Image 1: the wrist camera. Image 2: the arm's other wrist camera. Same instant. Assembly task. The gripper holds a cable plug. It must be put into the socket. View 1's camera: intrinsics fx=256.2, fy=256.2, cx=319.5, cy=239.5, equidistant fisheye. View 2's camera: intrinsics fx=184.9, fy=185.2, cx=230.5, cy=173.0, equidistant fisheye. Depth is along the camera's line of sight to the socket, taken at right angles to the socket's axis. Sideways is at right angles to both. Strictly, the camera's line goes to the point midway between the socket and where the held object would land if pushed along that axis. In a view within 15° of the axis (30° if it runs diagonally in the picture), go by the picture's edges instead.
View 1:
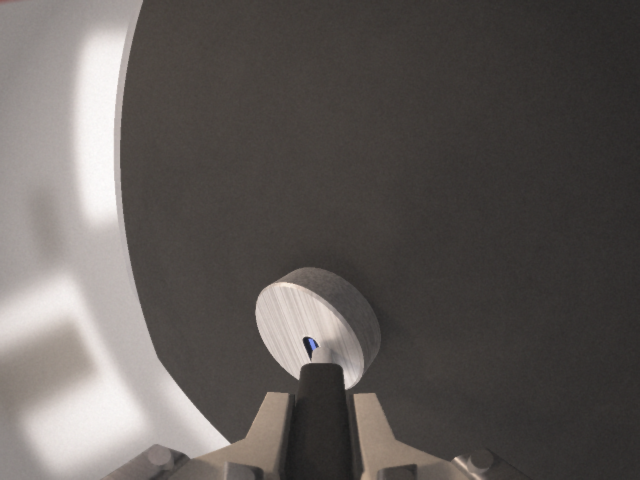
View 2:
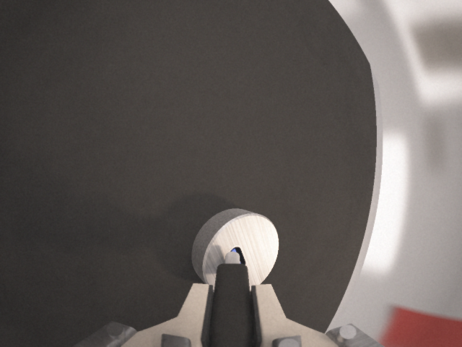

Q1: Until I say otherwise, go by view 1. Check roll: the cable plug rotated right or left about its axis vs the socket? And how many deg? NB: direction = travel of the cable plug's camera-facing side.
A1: 19 degrees right
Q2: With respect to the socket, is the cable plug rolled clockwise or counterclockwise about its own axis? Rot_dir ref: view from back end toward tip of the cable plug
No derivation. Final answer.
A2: clockwise
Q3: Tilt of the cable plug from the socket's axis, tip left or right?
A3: left
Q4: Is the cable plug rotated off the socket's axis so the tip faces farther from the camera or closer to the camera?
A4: farther
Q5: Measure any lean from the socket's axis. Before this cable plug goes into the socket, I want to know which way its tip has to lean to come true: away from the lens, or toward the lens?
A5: Toward the lens
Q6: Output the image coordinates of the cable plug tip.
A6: (321, 363)
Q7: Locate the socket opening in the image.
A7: (314, 353)
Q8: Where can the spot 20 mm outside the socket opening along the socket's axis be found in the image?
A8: (276, 389)
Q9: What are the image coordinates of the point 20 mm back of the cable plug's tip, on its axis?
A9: (321, 406)
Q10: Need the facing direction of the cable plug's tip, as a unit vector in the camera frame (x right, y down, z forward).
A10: [0.01, -0.19, 0.98]
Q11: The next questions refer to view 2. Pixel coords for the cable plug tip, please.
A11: (232, 263)
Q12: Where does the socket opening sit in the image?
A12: (237, 259)
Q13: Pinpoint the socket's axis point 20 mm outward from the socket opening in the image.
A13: (265, 276)
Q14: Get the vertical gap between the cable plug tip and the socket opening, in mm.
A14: 2
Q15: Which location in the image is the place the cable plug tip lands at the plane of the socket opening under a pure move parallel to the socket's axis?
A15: (229, 261)
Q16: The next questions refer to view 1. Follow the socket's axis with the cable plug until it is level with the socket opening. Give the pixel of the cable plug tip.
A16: (325, 359)
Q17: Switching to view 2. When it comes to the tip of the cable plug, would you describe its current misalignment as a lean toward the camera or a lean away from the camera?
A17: Away
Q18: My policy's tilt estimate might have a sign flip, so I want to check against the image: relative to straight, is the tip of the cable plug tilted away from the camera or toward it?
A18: The tip is tilted away from the camera.
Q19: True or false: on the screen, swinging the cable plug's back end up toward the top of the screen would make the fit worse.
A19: False
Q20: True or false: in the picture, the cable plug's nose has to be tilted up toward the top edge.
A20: False
